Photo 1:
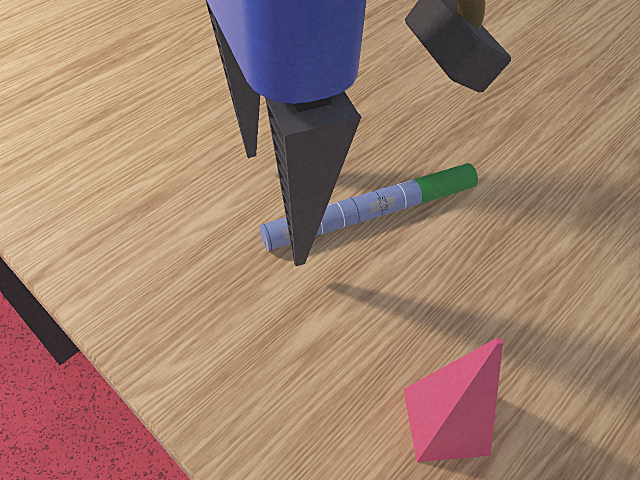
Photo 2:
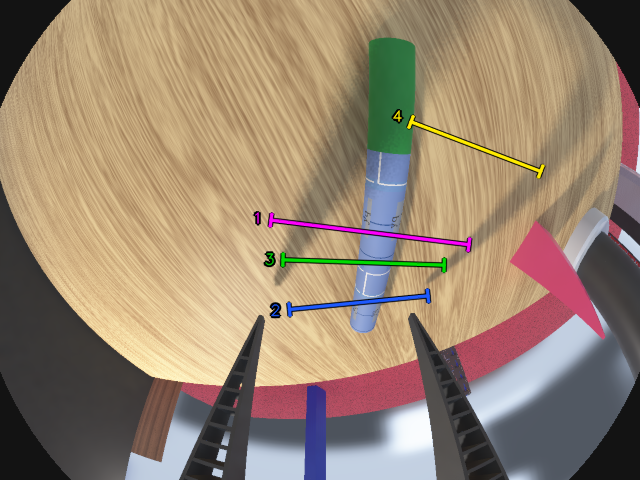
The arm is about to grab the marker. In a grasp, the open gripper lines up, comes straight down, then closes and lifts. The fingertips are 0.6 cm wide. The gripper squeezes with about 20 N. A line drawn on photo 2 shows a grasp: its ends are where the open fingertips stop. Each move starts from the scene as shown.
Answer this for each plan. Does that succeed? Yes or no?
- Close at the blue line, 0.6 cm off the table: Yes
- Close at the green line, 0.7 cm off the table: Yes
